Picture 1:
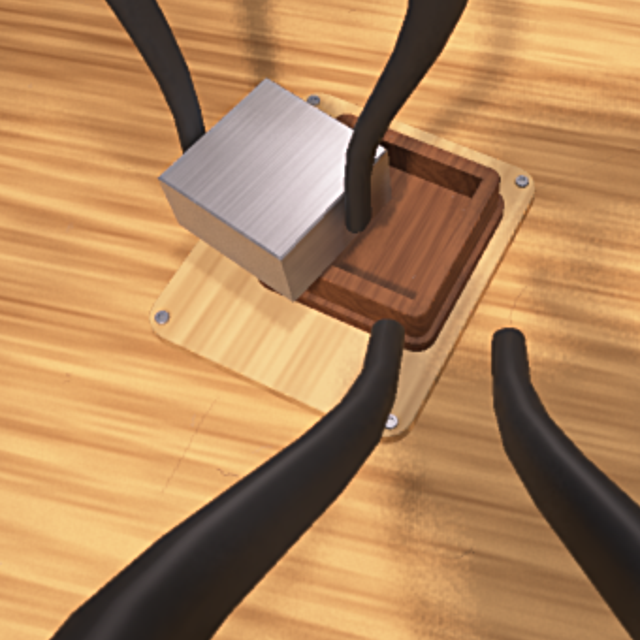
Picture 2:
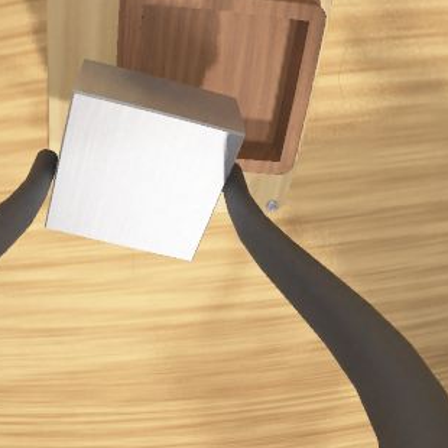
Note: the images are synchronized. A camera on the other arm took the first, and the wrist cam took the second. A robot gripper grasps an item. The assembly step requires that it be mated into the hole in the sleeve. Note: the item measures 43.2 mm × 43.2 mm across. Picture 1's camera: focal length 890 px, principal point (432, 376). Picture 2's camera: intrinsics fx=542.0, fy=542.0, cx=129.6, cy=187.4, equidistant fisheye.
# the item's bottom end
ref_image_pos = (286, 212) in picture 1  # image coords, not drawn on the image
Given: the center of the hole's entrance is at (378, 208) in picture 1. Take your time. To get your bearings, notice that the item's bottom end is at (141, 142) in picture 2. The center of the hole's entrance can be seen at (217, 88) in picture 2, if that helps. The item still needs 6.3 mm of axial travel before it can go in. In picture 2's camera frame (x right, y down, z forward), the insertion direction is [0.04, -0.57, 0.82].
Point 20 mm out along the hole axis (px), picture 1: (374, 165)
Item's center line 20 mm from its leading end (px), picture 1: (274, 167)
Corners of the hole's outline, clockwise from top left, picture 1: (347, 125), (483, 178), (414, 300), (271, 239)
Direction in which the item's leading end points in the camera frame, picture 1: [0.01, 0.43, 0.90]
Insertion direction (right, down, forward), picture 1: [0.01, 0.42, 0.91]
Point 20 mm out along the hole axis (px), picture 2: (225, 119)
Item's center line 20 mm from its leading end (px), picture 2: (138, 180)
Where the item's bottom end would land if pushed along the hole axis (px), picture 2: (142, 132)
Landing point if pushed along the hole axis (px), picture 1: (289, 224)
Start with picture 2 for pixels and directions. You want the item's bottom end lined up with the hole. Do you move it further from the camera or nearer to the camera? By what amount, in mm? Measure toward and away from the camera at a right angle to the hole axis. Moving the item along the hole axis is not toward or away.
Nearer, 12.8 mm
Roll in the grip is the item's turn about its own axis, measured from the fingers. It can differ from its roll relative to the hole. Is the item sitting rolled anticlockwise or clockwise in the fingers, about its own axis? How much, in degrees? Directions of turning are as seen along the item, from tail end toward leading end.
Clockwise, 11 deg
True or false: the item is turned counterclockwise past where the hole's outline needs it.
False
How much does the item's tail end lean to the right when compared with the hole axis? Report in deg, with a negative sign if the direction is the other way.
-1
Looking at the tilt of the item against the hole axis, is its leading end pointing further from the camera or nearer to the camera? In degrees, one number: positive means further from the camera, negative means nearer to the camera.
0
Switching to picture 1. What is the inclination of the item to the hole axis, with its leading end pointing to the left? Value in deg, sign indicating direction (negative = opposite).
0
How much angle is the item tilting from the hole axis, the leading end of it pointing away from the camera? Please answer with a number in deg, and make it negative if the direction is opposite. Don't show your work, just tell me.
-1
